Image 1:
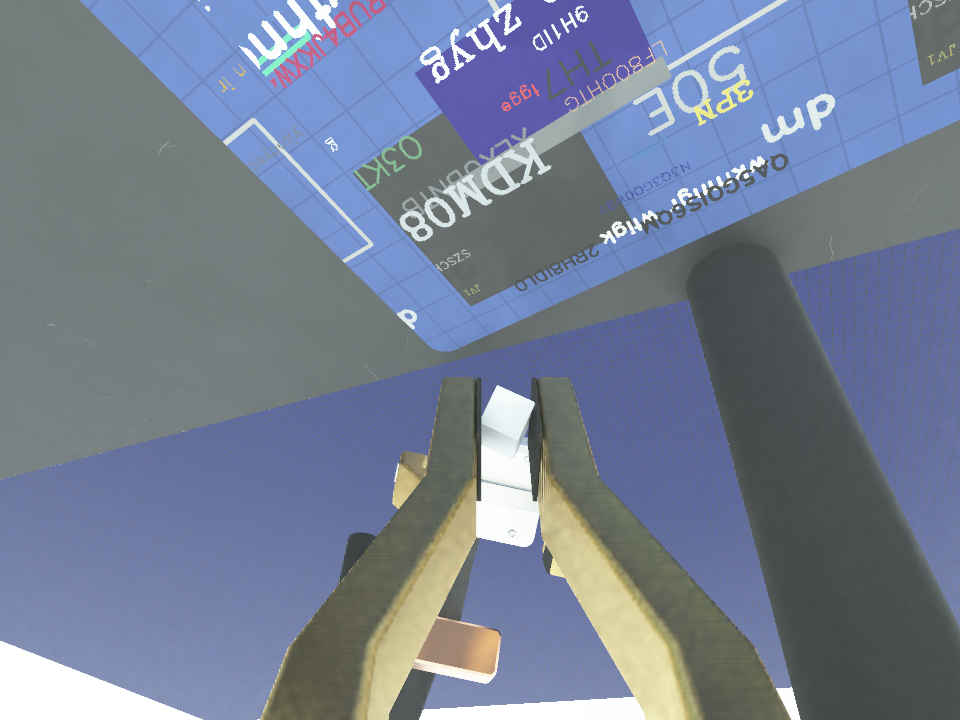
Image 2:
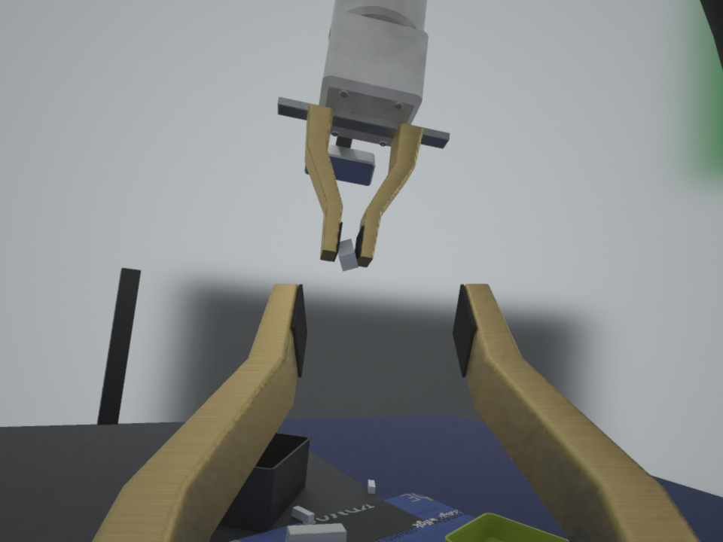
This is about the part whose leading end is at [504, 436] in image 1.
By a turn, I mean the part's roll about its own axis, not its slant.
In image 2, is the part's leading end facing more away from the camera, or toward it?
Toward
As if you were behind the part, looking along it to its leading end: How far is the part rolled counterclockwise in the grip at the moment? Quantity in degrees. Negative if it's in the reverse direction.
-25
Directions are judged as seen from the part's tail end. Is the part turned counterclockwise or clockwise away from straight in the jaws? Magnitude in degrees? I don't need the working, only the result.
Clockwise, 25°
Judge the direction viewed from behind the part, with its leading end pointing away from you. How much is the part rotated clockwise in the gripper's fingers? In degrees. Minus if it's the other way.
25
